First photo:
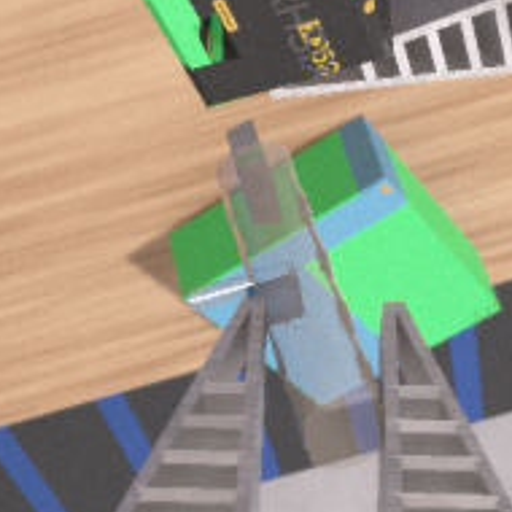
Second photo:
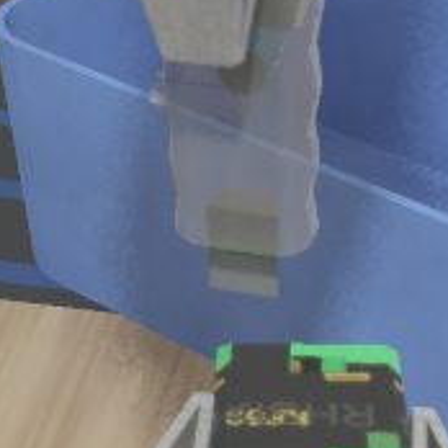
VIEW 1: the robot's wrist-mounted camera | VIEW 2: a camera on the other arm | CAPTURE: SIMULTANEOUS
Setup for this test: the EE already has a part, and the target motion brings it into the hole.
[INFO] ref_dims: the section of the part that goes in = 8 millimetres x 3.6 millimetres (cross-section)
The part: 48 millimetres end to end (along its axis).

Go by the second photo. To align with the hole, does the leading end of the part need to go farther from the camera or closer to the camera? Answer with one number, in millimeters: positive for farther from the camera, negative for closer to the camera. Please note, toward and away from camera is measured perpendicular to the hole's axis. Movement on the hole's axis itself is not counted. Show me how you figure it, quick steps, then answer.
The second photo: tip at [248, 283], hole at [318, 364]
The first photo: tip at [242, 143], hole at [215, 40]
Let g be the gap along the axis, d the offset away from the second photo's camera, and s the offset to the right in the second photo
s ≈ -8.6 mm
In the second photo it looks 9.0 mm out along the axis: 0.87 g + 0.5 d + 0.02 s = 9.0
In the first photo it looks 3.8 mm across the axis (right is positive): -0.92 d - 0.4 s = 3.8
Solving: g = 10.8 mm, d = -0.4 mm
=> 0.4
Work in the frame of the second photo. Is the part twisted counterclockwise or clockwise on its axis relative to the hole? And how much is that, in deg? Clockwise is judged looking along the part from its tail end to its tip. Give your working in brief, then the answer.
Across its tip, its midline runs from [215, 278] to [280, 288]
Matched to the hole, that would run from [214, 283] to [281, 283]
So it's rolled about 13° clockwise
=> Clockwise, 13°
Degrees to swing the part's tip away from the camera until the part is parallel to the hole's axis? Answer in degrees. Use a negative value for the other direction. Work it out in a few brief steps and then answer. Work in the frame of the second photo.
If it were straight, the part would be seen about 64° from end-on
It's seen about 49° from end-on
Its tail end leans 64 - 49 = 15° closer to the camera, so its tip points farther from the camera
=> -15
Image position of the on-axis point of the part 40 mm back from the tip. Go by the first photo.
[326, 377]
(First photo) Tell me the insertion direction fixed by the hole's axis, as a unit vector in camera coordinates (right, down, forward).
[-0.03, -0.85, 0.52]
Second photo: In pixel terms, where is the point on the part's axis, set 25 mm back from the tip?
[242, 91]
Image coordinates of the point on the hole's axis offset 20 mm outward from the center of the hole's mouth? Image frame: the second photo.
[324, 208]
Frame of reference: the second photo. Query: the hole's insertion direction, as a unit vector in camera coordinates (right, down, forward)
[-0.03, 0.81, 0.58]
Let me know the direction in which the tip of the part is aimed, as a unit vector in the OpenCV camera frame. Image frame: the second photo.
[-0.01, 0.64, 0.76]
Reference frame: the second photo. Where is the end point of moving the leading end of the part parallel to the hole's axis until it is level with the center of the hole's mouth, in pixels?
[248, 364]
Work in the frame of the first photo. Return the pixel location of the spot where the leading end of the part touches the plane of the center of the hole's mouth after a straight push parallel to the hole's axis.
[242, 85]
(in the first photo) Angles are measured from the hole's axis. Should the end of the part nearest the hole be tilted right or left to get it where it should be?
right
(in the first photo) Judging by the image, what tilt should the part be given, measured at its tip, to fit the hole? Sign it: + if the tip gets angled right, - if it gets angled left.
14°
